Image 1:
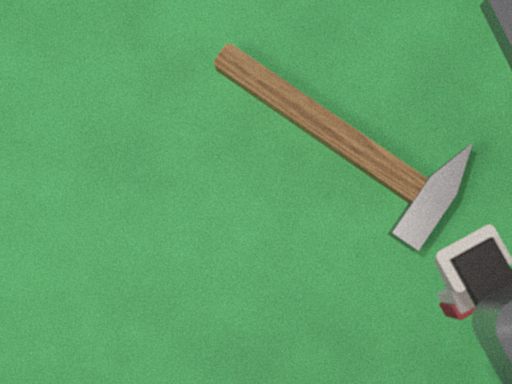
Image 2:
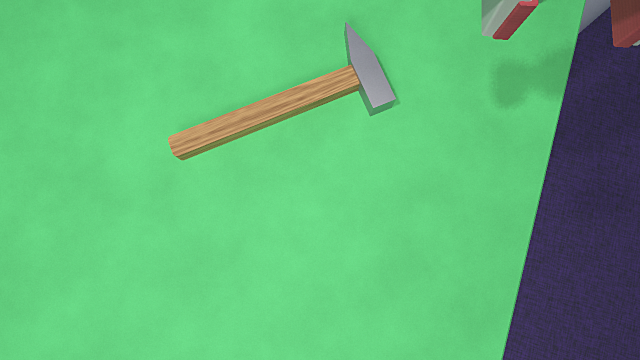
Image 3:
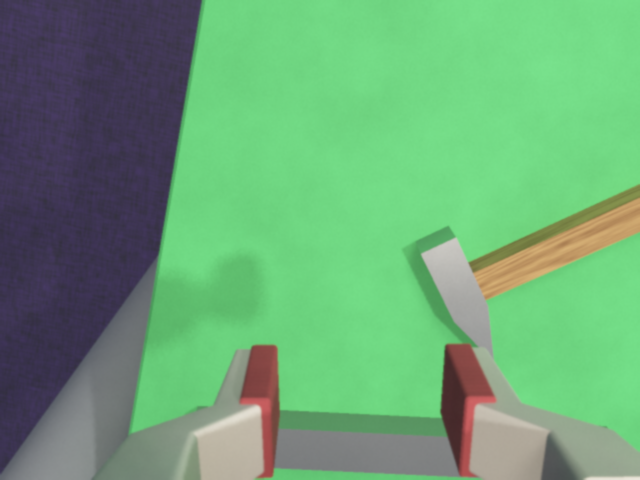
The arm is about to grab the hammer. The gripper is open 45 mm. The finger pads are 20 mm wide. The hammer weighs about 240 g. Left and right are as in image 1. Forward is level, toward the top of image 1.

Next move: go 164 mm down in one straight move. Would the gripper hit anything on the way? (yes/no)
no
